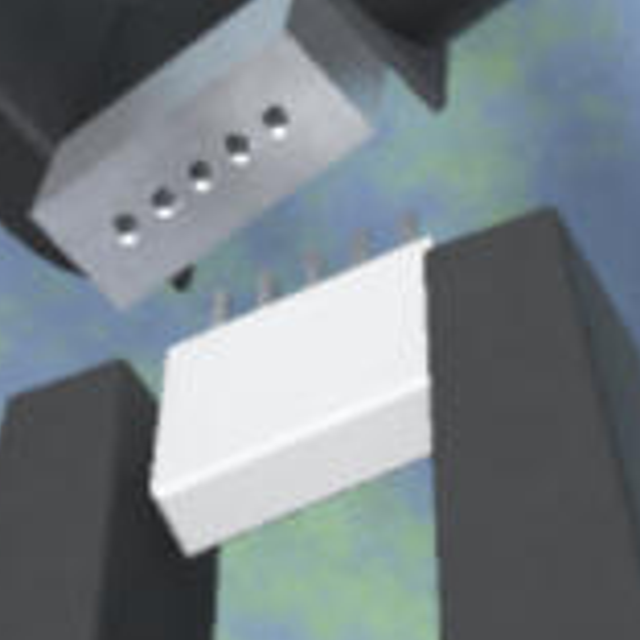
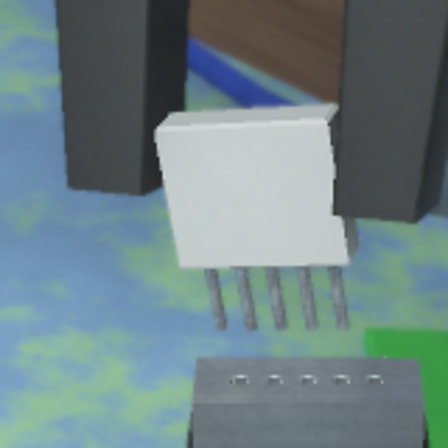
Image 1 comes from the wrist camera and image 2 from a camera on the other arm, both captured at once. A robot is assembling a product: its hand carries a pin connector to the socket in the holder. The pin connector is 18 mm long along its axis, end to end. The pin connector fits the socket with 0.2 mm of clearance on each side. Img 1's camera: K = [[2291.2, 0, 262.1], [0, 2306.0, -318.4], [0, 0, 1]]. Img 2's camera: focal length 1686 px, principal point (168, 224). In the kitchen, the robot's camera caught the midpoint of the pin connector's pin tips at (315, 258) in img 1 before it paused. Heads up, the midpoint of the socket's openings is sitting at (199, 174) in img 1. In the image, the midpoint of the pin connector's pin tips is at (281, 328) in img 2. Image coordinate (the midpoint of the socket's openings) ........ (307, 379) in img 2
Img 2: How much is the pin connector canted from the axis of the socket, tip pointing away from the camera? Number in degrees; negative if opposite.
-1

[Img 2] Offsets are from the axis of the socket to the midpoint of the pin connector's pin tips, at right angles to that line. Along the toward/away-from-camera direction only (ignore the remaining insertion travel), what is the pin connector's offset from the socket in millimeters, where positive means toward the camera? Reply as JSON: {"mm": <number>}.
{"mm": -6.7}

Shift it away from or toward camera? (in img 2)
Toward

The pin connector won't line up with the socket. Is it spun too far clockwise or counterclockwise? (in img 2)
It's spun 15° too far clockwise.

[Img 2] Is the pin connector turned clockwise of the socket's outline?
Yes.

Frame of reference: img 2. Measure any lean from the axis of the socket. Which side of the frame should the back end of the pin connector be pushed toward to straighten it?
Right
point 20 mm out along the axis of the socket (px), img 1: (122, 422)
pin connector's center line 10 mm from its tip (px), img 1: (315, 364)
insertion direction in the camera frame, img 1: [0.14, -0.32, 0.94]
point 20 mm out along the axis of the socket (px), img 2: (305, 133)
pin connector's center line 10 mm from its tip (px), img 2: (262, 213)
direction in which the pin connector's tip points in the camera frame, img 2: [0.18, 0.91, 0.38]
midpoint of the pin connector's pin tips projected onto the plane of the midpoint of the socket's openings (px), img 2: (281, 338)
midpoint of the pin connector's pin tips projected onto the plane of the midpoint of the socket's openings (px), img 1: (317, 248)

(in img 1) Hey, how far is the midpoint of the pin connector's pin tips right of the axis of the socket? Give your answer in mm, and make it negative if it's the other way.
6.6

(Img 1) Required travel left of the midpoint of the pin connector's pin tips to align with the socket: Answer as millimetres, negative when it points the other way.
6.6

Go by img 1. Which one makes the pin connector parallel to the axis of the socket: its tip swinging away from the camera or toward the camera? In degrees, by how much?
toward, 6°
